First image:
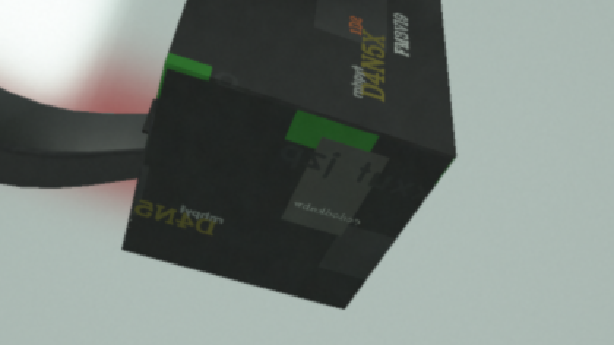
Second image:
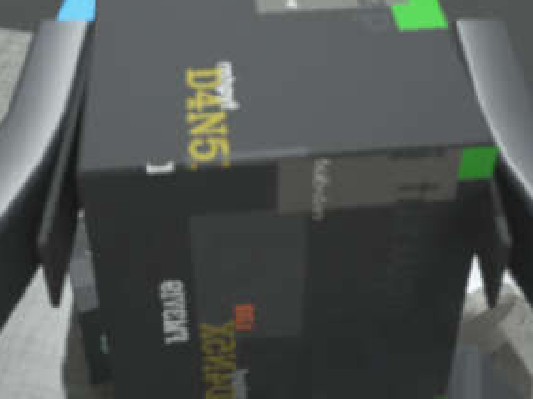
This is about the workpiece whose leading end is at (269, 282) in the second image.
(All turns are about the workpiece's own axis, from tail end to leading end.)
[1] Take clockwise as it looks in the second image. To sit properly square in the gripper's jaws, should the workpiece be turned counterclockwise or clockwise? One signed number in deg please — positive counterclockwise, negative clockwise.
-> -5
